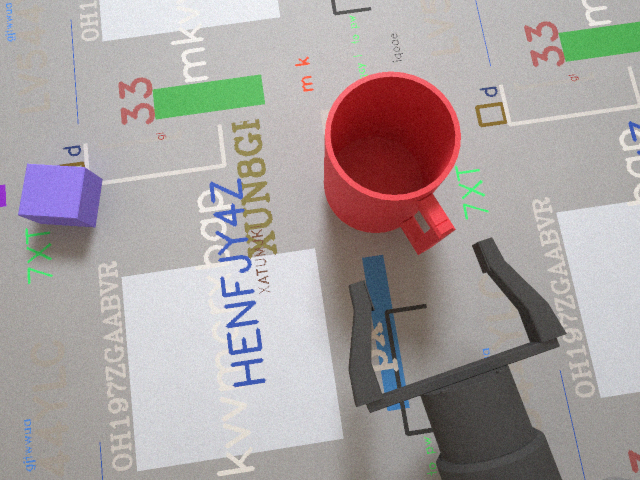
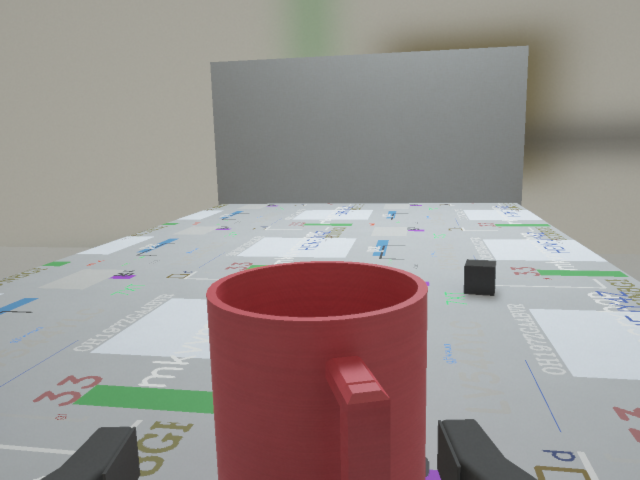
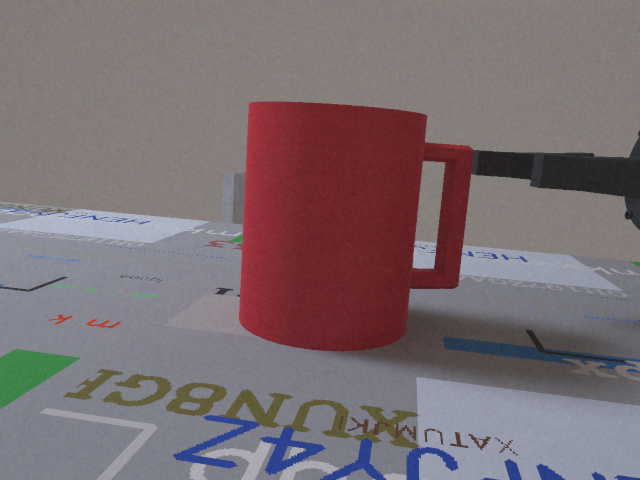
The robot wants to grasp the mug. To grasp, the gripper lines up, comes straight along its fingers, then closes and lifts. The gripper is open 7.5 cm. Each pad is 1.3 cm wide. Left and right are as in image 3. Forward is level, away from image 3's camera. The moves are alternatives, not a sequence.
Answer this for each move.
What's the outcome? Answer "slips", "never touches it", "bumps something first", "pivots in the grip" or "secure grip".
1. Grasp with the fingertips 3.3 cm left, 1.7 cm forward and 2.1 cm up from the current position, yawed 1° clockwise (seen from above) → never touches it
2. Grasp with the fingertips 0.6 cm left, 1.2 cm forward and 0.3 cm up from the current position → never touches it
